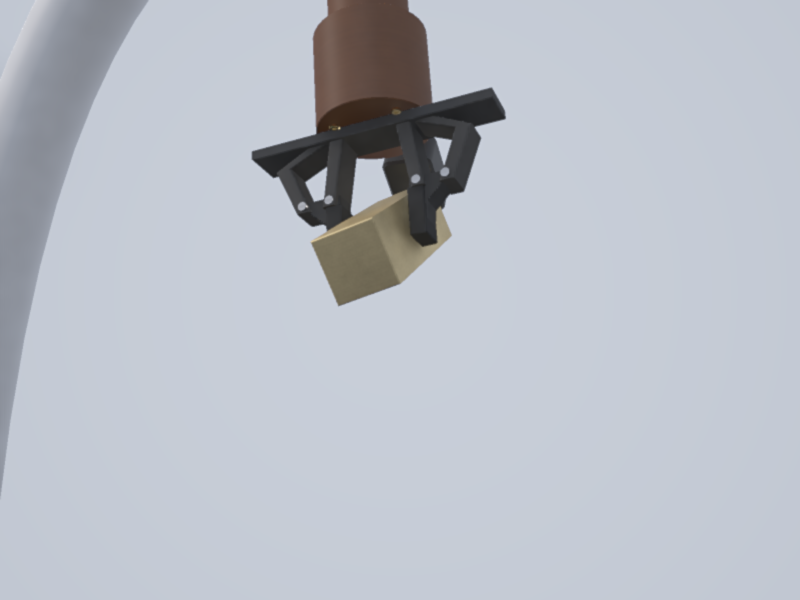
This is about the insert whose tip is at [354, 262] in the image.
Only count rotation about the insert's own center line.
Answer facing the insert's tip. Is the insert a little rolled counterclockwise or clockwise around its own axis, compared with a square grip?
Counterclockwise
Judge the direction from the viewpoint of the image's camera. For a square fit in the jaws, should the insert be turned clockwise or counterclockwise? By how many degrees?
Clockwise, 8.0 deg
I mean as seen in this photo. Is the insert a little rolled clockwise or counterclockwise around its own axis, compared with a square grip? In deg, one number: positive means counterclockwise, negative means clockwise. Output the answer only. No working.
8.0
